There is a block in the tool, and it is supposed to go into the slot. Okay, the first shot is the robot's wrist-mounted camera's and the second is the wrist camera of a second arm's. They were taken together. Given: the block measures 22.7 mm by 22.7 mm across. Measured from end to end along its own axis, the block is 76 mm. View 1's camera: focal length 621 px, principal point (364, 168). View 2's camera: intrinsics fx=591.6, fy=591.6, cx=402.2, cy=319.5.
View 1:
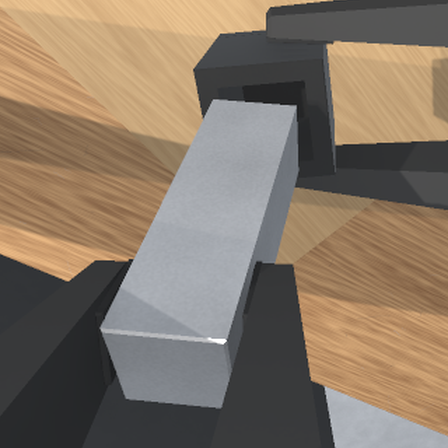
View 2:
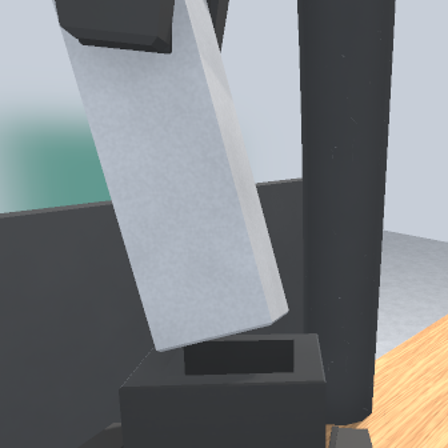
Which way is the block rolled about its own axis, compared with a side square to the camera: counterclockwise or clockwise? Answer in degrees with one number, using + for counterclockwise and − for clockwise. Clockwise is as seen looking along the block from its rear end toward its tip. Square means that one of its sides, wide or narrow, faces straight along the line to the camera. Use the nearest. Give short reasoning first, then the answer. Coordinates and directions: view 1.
Across its tip, its midline runs from (220, 132) to (296, 138)
Square to the camera, that would run from (220, 122) to (294, 148)
So it's rolled about 19° counterclockwise
Answer: 19
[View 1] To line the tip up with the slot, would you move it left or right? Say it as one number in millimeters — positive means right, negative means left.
1.7
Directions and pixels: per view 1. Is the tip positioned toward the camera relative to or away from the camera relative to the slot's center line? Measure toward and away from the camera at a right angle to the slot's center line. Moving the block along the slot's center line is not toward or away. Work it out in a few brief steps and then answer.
View 1: tip at (258, 135), slot at (267, 125)
View 2: tip at (229, 331), slot at (234, 355)
Let g be the gap along the axis, d the offset away from view 1's camera, and s the offset to the right in view 1
s ≈ -1.7 mm
In view 1 it looks 3.5 mm out along the axis: 0.36 g + 0.93 d + 0.01 s = 3.5
In view 2 it looks 5.3 mm out along the axis: 0.96 g + 0.13 d - 0.25 s = 5.3
Solving: g = 4.8 mm, d = 1.9 mm
Answer: Away
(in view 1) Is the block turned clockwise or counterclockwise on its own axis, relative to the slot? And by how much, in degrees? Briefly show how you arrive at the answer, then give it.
Across its tip, its midline runs from (220, 132) to (296, 138)
Matched to the slot, that would run from (220, 136) to (295, 134)
So it's rolled about 7° clockwise
Answer: 7° clockwise
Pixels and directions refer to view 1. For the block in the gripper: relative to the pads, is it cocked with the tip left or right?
Right
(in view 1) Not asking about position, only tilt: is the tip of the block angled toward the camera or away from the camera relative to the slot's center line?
Toward
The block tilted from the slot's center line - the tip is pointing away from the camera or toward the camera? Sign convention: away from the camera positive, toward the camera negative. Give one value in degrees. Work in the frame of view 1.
-16
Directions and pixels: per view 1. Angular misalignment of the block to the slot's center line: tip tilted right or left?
Right
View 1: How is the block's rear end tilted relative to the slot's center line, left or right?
Left
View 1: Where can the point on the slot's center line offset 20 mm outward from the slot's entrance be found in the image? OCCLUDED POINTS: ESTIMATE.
(259, 152)
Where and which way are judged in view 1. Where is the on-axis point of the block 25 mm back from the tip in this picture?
(236, 193)
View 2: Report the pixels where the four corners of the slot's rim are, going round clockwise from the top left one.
(183, 341), (293, 339), (294, 372), (160, 376)
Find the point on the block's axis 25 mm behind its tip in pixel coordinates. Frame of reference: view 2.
(196, 214)
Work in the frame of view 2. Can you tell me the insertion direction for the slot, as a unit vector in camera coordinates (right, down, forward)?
[-0.03, 0.97, 0.22]
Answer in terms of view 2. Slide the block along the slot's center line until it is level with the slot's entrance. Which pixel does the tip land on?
(230, 353)
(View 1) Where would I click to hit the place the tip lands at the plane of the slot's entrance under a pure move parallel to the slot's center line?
(259, 129)
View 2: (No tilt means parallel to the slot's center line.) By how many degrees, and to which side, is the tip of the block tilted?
13° to the right
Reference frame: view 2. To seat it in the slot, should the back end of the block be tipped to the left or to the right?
right
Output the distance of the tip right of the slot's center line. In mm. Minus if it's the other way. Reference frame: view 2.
-0.9
